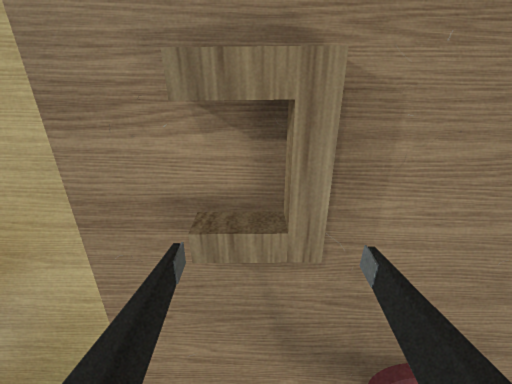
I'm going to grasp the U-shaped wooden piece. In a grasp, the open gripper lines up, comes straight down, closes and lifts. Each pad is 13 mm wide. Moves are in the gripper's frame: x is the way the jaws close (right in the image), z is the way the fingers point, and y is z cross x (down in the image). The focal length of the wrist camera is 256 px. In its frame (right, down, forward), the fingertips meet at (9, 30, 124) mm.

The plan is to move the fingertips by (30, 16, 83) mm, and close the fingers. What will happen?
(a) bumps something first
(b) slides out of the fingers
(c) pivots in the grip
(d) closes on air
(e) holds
e

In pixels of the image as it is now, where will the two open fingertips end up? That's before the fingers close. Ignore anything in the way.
(250, 202) and (356, 204)
